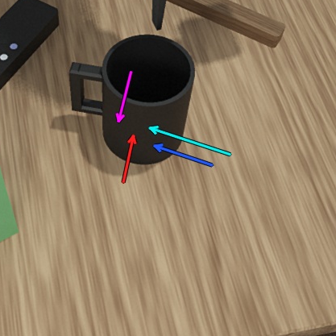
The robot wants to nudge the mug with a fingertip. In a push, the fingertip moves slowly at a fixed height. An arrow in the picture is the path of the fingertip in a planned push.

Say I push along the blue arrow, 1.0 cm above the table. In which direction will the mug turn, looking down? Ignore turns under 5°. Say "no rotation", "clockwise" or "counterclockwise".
clockwise
